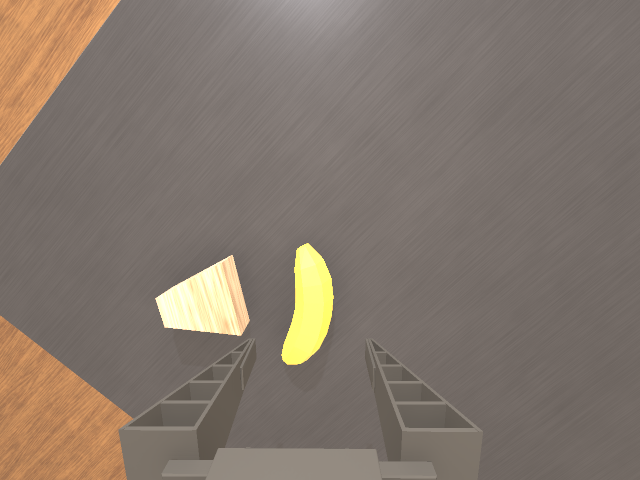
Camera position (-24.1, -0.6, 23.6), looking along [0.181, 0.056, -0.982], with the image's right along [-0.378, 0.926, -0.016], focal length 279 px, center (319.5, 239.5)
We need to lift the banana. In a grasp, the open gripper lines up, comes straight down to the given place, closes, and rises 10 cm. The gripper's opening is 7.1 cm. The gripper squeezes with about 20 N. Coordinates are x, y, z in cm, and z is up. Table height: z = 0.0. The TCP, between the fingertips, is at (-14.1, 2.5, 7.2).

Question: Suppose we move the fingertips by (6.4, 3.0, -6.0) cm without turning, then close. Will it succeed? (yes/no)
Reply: no
